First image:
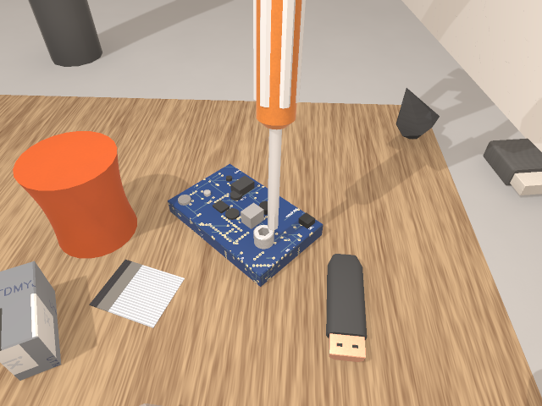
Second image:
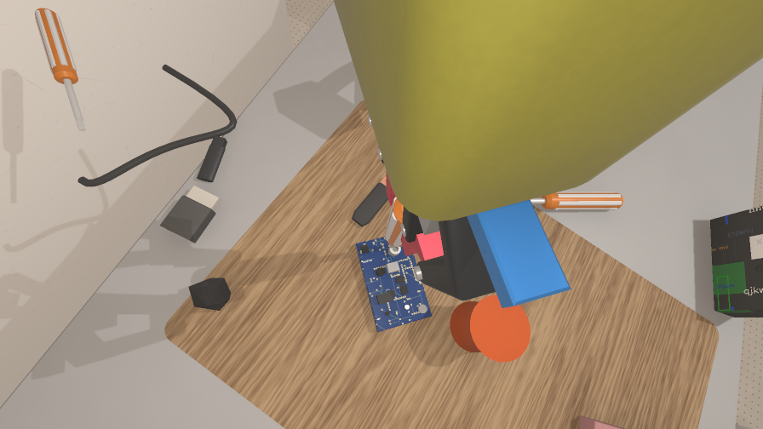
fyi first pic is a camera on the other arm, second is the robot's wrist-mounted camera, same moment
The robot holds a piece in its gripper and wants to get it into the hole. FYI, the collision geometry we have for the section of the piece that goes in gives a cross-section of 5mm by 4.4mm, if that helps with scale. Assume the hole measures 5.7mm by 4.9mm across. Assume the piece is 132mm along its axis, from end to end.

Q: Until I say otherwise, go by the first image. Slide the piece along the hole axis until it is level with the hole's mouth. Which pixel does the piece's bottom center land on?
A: (272, 231)
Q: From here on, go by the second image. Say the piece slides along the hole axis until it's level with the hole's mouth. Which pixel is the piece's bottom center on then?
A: (390, 245)
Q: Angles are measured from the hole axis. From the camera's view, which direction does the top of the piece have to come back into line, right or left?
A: Right
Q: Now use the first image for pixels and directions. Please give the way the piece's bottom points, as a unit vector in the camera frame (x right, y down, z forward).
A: [-0.02, 0.81, 0.59]
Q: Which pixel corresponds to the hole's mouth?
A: (263, 231)
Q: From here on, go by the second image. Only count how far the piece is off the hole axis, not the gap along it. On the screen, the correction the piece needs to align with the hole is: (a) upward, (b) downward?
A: (b) downward
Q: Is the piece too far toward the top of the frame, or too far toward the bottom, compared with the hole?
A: Too far toward the top
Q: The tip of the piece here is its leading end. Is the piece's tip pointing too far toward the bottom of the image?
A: No
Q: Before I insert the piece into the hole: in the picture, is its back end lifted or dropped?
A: Dropped
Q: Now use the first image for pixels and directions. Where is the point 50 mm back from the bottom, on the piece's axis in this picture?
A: (275, 129)
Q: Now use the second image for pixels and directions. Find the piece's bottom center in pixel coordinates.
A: (391, 245)
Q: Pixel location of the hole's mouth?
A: (395, 248)
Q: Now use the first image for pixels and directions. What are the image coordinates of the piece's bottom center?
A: (272, 227)
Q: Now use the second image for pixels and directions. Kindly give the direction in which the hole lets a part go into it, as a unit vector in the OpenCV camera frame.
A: [-0.13, 0.31, 0.94]
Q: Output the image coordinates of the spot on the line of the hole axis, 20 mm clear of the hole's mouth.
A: (399, 243)
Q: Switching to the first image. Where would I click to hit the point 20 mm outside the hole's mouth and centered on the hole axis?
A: (262, 201)
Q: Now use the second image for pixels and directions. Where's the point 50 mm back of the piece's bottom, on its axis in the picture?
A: (396, 236)
